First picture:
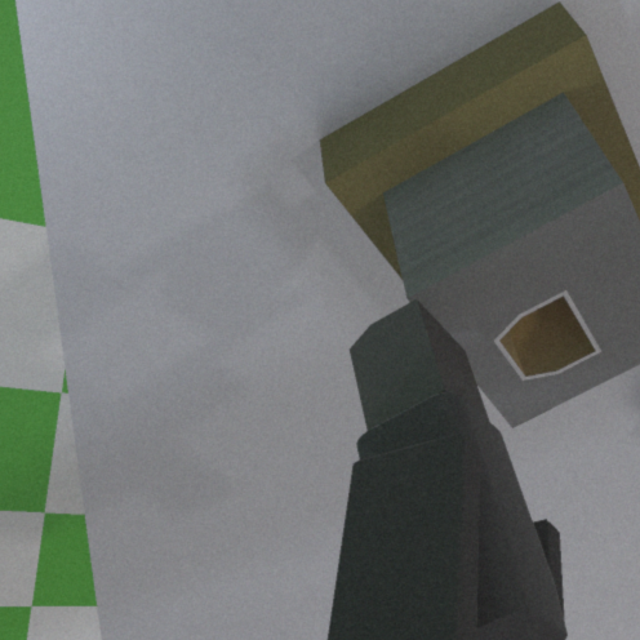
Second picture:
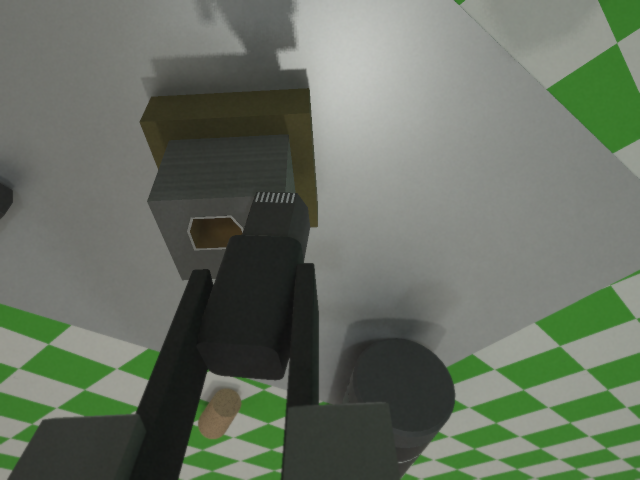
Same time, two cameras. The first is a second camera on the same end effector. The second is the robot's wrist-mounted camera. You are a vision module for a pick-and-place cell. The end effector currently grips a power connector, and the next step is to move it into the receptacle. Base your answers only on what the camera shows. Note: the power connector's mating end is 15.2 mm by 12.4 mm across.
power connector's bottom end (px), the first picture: (405, 345)
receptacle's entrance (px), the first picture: (546, 341)
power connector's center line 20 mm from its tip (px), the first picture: (438, 462)
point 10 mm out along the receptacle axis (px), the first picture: (563, 384)
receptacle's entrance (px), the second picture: (216, 233)
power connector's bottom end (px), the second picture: (280, 209)
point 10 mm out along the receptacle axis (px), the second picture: (211, 258)
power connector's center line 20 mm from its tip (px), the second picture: (265, 268)
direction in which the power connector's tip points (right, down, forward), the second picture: [0.12, -0.74, 0.67]
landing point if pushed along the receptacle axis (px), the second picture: (281, 189)
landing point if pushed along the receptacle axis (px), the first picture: (397, 308)

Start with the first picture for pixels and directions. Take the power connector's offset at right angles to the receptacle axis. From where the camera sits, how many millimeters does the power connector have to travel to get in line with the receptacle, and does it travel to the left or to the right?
21.1 mm, to the right

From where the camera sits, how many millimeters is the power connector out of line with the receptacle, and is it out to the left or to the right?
21.1 mm, to the left

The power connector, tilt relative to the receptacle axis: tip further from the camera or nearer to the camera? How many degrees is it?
7° nearer

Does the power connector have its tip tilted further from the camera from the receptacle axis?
no

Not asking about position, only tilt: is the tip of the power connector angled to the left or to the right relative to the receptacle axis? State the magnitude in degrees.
2° left

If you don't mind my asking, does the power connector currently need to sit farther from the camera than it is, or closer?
farther

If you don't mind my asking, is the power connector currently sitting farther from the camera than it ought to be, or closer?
closer

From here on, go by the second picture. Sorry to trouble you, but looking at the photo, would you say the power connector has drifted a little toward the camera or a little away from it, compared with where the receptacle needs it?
toward

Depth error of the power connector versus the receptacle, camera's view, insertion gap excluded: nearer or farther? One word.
nearer
